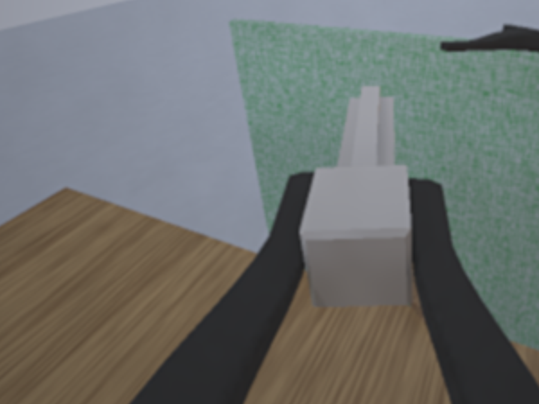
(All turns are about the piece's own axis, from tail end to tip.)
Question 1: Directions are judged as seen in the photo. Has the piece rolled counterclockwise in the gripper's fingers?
yes
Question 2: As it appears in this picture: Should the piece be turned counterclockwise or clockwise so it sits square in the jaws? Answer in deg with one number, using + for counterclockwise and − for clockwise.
-7
